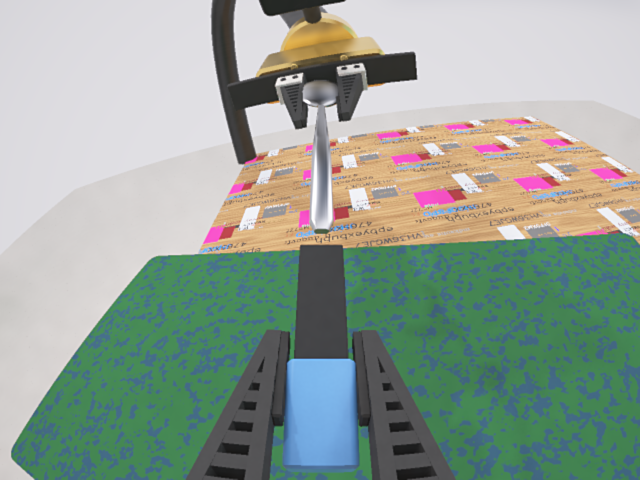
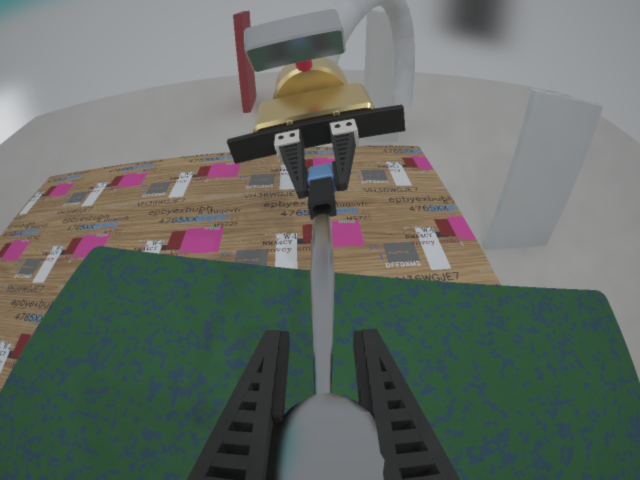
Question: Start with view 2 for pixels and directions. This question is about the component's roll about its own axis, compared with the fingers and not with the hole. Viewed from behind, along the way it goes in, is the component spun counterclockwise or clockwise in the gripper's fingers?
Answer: counterclockwise
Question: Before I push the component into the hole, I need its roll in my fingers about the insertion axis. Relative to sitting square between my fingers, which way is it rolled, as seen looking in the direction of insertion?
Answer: Counterclockwise
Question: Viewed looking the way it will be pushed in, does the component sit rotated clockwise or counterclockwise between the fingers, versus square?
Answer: counterclockwise
